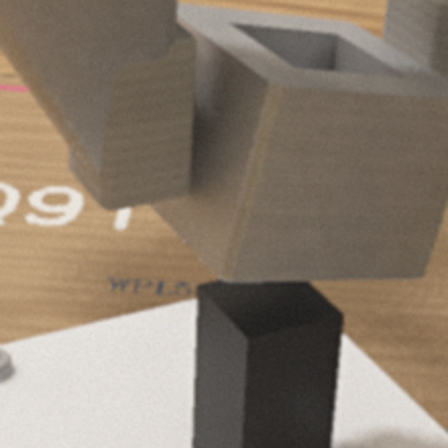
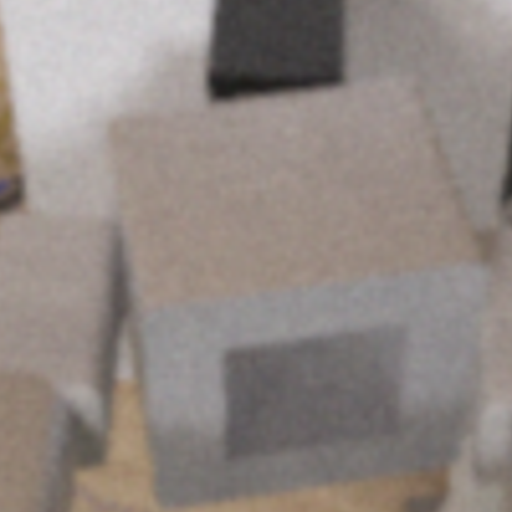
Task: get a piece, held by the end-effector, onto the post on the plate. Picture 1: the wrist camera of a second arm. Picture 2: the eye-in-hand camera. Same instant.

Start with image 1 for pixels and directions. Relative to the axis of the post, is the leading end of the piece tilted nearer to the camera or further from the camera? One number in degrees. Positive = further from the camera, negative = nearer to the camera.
-7

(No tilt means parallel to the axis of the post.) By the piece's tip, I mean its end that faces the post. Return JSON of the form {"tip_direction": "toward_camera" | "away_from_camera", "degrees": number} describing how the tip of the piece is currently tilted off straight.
{"tip_direction": "toward_camera", "degrees": 7}

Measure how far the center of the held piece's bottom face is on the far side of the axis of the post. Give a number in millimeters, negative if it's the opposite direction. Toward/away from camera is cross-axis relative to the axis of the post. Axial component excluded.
0

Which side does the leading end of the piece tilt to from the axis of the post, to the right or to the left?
left

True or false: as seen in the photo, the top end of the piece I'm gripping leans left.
False

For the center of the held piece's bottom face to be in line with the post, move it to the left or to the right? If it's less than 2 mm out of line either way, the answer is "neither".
neither

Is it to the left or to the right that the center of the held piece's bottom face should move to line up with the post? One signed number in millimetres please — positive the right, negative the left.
1
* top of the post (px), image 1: (269, 299)
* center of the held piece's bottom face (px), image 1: (268, 226)
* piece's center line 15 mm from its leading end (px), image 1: (302, 102)
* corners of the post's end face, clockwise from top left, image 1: (197, 284), (289, 263), (344, 314), (247, 339)
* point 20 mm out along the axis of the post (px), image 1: (279, 143)
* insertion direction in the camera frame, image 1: [-0.03, 0.89, 0.45]
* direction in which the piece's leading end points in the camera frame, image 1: [-0.23, 0.91, 0.35]
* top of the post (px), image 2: (275, 126)
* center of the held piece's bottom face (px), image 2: (263, 204)
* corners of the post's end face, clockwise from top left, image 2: (205, 74), (346, 77), (341, 176), (208, 172)
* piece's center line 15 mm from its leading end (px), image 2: (298, 335)
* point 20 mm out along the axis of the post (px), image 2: (268, 292)
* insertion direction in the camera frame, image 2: [0.05, -0.71, 0.71]
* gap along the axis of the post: 10 mm
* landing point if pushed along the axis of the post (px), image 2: (267, 127)
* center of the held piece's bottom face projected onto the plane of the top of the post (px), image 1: (264, 300)

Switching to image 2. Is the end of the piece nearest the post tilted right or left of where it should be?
left

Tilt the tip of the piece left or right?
Right
